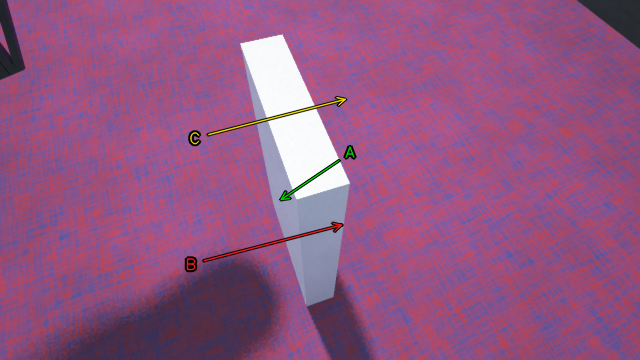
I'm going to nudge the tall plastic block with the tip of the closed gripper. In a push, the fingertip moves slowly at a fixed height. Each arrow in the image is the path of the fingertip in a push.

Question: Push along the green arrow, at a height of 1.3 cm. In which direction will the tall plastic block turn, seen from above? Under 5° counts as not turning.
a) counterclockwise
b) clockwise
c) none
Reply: a
